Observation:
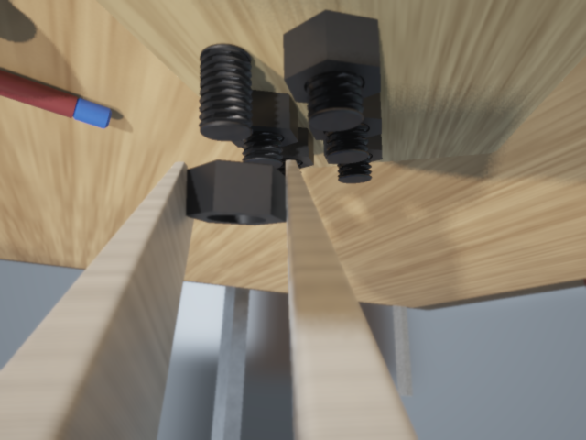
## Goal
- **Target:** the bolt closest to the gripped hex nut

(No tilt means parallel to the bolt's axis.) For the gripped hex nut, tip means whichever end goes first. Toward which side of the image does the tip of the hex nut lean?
Right
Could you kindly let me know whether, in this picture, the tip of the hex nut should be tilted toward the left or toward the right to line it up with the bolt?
The tip should be tilted toward the left.
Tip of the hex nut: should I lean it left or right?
Left.
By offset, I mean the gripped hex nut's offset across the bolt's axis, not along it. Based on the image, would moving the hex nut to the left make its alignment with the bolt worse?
No
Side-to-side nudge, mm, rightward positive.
-2.8 mm
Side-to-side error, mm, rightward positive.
2.8 mm
